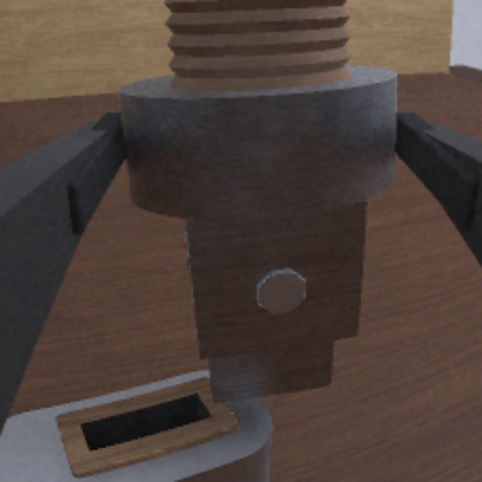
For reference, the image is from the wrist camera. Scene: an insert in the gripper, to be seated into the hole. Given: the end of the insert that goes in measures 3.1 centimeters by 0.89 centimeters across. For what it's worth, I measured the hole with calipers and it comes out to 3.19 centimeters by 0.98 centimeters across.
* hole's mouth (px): (145, 421)
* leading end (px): (269, 385)
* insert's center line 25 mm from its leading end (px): (268, 310)
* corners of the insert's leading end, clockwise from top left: (212, 381), (319, 366), (327, 386), (216, 403)
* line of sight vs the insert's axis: 46.8°
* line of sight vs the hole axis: 42.7°
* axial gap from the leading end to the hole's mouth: 2 mm
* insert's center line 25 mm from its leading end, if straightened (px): (273, 310)
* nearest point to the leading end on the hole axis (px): (145, 417)
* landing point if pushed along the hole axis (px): (269, 389)
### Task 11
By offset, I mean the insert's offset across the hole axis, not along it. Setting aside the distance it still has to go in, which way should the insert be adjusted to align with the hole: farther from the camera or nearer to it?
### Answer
Nearer
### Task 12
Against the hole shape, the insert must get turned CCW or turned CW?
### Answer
CCW
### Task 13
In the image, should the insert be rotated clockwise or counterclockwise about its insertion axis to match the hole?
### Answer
counterclockwise
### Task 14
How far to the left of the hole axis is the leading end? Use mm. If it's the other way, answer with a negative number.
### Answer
-32
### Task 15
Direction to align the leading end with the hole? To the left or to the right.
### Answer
left
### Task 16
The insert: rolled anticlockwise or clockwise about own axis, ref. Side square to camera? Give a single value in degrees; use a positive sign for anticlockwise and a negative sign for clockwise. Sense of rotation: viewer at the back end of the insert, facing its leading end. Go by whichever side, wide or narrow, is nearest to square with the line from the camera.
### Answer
+10.5
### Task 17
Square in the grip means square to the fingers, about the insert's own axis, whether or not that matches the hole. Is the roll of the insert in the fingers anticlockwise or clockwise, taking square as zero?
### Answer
anticlockwise
